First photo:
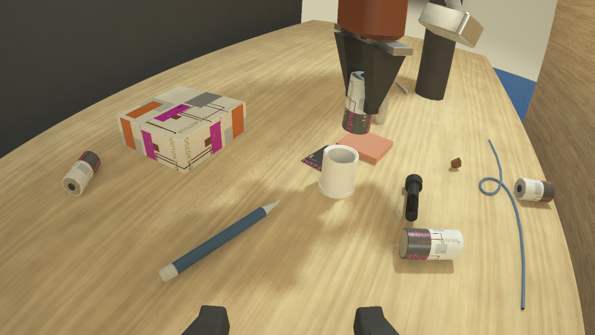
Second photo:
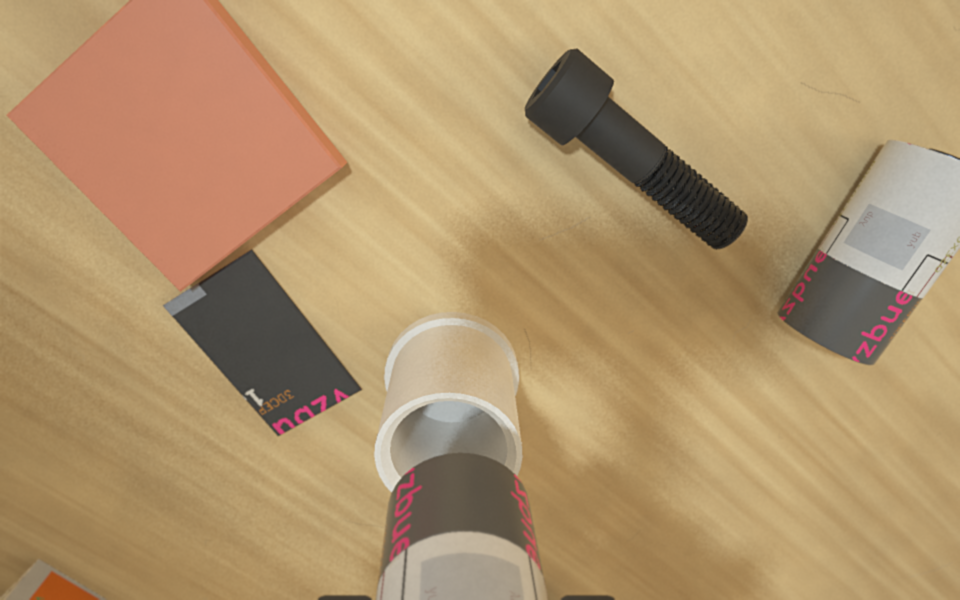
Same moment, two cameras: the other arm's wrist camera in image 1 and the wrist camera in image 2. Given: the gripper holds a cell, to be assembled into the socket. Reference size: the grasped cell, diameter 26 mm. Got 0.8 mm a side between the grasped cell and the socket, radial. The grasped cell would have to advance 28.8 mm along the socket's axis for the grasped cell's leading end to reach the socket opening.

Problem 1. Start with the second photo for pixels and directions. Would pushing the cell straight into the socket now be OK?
Not yet. Shift the cell 2.4 mm left and 9.5 mm away from the camera. Then push it straight in.
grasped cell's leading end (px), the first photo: x=355, y=127
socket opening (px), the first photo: x=341, y=153
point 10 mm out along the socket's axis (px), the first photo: x=342, y=144
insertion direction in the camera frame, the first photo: [-0.05, 0.82, 0.57]
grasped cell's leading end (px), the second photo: x=458, y=511
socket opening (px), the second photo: x=448, y=456
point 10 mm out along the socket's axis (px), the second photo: x=447, y=485
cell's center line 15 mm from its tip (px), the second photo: x=460, y=574
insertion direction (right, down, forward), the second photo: [-0.02, -0.39, 0.92]
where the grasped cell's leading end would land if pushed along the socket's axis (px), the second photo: x=460, y=422
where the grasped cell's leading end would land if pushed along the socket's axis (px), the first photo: x=351, y=154
